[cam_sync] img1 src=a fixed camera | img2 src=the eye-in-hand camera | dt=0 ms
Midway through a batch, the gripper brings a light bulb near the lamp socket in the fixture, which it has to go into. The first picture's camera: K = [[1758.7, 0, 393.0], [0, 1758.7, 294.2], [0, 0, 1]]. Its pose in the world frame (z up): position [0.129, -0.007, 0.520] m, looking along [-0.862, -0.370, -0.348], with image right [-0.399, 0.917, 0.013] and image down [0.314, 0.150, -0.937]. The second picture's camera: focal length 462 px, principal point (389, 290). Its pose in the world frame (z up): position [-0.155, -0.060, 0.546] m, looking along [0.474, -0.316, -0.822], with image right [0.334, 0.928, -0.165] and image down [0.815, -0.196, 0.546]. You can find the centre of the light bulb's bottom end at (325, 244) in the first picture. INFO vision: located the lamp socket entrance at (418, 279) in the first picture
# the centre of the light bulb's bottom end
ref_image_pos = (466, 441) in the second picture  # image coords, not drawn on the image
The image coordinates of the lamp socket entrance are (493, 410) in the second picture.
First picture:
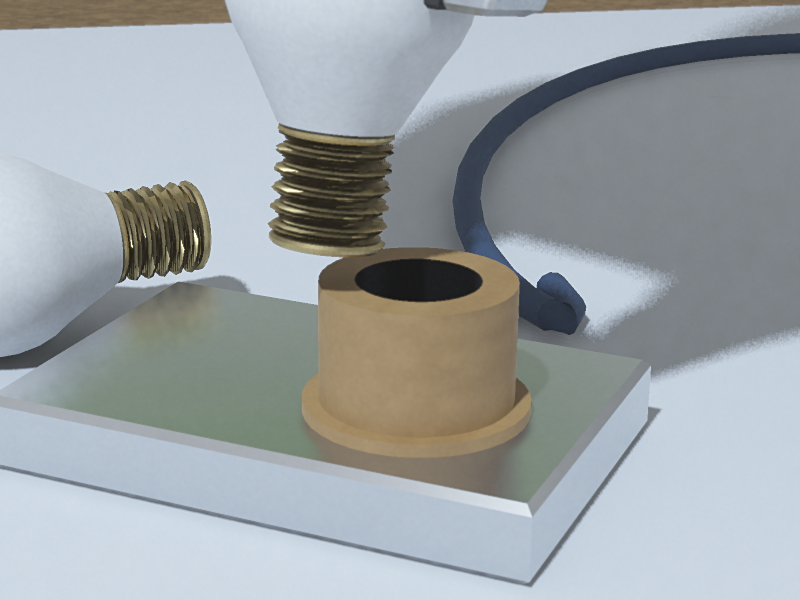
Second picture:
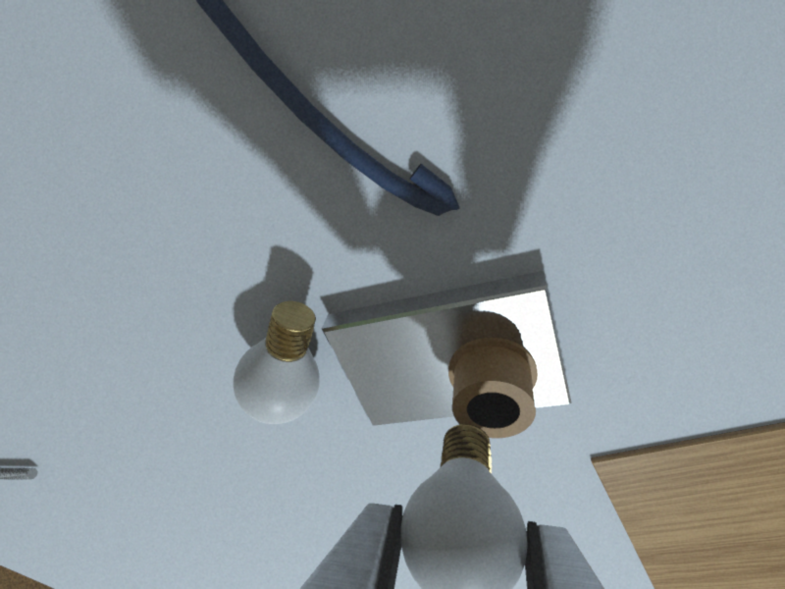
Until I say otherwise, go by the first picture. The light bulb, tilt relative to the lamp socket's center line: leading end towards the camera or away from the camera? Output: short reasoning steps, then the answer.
If it were straight, the light bulb would be seen about 71° from end-on
It's seen about 78° from end-on
Its rear end leans 78 - 71 = 7° away from the camera, so its leading end points towards the camera
Answer: Towards
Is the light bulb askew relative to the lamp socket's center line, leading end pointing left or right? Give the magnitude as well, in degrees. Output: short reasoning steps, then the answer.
Leading end at (325, 244)
20 mm back along its center line: (342, 73)
If it were straight, that would be at (325, 76)
The difference has a component of 16.4 px right
At about 8.83 px/mm, that's 16.4 / 8.83 = 1.9 mm
Its rear end leans asin(1.9 / 20) = 5° that way, so its leading end points left
Answer: Left, 5°
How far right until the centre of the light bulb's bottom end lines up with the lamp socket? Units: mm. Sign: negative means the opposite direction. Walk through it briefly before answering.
Leading end at (325, 244), lamp socket at (418, 279)
Gap along the axis ≈ 4.9 mm
Pushed straight in, it lands at (325, 283)
Its miss has a component of 93.0 px left
Scale that way ≈ 8.47 px/mm
Offset = 93.0 / 8.47 = 11.0 mm
Answer: 11.0
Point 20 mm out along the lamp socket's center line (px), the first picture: (421, 115)
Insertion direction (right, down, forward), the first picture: [-0.01, 0.94, 0.35]
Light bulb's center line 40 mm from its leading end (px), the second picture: (461, 570)
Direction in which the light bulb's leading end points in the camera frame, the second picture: [0.18, -0.41, 0.89]
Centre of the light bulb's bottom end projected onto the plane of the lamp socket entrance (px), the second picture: (467, 428)
